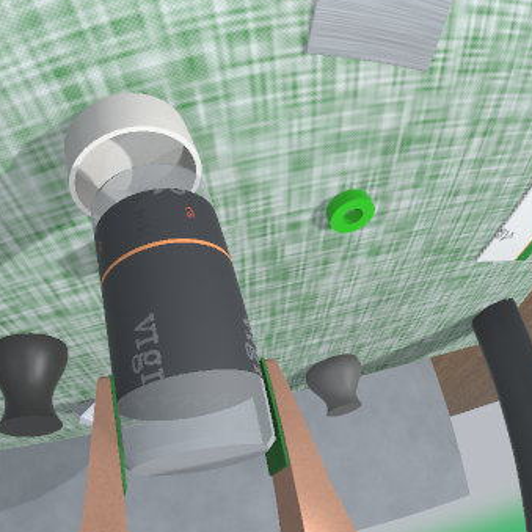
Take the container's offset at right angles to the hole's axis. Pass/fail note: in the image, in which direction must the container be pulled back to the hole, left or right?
Left
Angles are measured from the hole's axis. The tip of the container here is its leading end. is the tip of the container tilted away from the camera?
no
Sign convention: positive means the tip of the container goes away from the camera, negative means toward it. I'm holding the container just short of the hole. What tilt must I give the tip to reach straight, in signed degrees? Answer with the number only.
2.7
